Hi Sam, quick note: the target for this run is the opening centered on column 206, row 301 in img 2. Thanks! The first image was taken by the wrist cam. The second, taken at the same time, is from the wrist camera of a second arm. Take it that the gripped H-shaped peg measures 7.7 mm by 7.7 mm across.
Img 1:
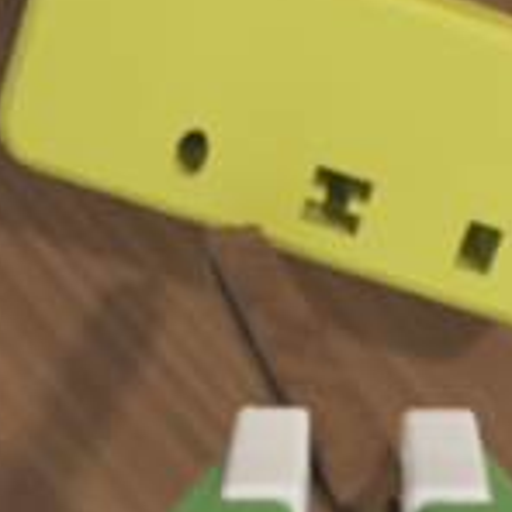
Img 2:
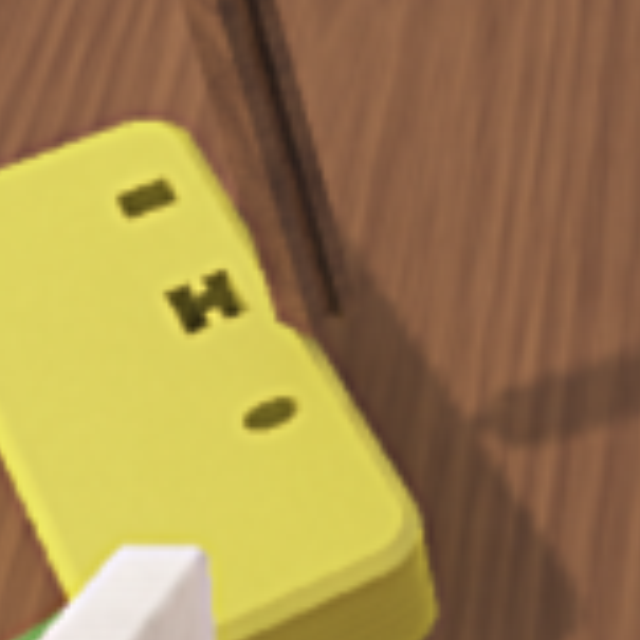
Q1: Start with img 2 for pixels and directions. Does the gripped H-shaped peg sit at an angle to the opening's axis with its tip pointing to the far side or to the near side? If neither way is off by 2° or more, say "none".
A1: near side
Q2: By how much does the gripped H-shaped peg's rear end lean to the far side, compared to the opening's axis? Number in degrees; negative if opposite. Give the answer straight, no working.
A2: 17
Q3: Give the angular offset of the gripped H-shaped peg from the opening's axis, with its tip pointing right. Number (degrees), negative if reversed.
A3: 2
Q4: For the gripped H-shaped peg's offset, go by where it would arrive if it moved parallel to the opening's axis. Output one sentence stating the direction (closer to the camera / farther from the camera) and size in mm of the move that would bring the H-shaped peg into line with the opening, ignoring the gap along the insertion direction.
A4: Move it 9 mm farther from the camera.
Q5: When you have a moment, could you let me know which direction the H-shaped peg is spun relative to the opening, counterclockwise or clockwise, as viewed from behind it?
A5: Counterclockwise
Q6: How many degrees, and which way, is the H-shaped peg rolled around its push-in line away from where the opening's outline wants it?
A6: 19° counterclockwise.
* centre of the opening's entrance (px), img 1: (336, 201)
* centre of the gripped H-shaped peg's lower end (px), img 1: (232, 249)
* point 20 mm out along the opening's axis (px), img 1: (338, 241)
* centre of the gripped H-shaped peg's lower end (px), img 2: (317, 316)
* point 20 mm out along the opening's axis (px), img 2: (176, 197)
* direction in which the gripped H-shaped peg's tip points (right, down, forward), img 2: [0.10, 0.81, 0.58]
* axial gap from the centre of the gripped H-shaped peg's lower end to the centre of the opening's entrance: 3 mm
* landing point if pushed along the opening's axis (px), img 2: (320, 329)
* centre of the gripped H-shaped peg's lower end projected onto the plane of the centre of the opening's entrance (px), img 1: (233, 244)
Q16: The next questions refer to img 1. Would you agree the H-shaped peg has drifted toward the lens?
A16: No
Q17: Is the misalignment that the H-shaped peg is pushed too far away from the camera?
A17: Yes
